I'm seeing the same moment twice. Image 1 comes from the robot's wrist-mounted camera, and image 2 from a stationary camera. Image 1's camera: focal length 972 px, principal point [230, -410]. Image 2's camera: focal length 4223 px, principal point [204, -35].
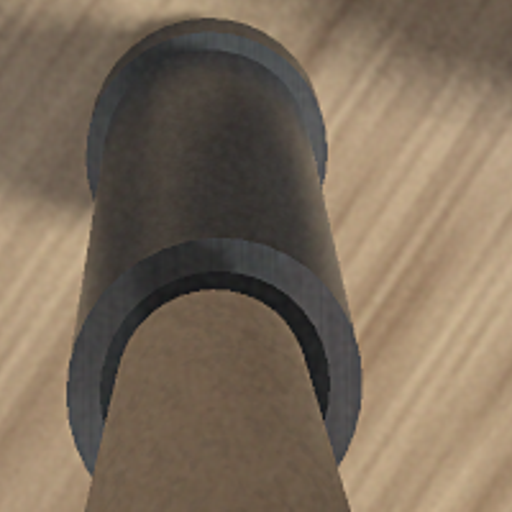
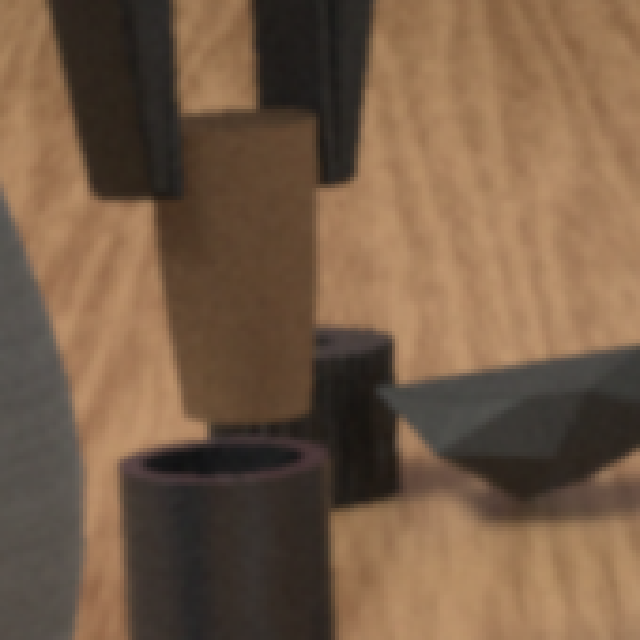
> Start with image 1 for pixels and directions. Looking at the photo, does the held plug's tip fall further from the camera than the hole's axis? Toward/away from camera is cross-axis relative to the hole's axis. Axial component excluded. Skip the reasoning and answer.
no
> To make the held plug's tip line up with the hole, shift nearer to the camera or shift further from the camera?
further
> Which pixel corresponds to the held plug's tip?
[212, 387]
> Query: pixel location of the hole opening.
[215, 388]
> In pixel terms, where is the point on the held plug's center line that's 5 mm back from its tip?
[213, 445]
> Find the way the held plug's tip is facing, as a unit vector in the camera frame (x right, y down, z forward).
[-0.04, 0.02, 1.00]
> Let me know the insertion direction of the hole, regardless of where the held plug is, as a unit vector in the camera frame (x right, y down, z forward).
[-0.04, 0.02, 1.00]
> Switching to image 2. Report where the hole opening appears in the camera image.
[222, 459]
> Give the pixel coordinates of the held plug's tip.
[247, 411]
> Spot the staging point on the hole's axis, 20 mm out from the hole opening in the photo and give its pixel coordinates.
[213, 284]
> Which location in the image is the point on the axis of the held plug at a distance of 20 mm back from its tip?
[237, 233]
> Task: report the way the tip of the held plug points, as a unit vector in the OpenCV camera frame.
[0.05, 0.99, 0.09]
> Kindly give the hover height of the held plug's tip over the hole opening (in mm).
6.1
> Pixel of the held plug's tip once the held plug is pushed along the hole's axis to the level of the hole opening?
[249, 465]
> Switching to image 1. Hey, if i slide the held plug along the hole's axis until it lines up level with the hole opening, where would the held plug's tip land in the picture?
[210, 326]
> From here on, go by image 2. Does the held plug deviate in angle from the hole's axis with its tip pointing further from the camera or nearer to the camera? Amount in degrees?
0°
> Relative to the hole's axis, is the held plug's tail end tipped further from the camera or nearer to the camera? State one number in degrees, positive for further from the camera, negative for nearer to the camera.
0
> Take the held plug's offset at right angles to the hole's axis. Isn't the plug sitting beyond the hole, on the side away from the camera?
No
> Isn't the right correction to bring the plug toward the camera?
No
